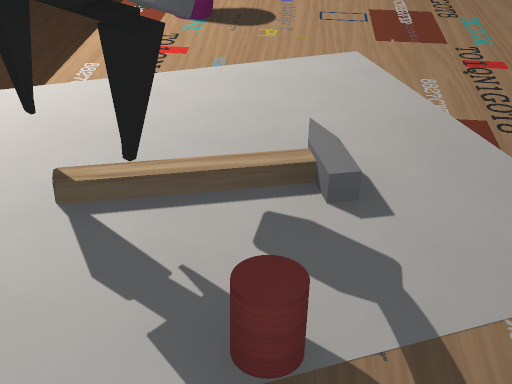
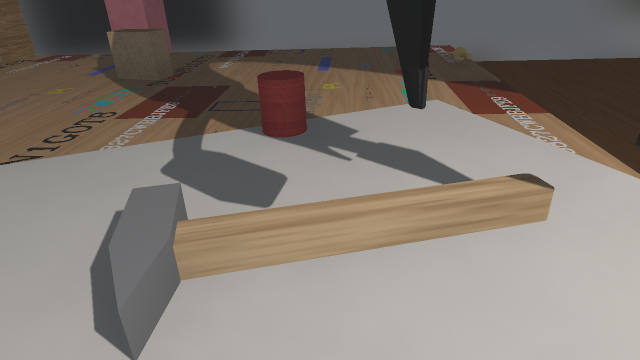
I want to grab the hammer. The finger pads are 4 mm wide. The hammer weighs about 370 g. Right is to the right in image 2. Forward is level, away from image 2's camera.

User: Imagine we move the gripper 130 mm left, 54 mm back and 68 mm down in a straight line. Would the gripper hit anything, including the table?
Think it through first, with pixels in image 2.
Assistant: Path of the gripper's tip: (515, 123) to (253, 313)
Height above the table: 50 mm to -18 mm
After 115 mm, a finger hits the table at (249, 227).
Answer: Yes
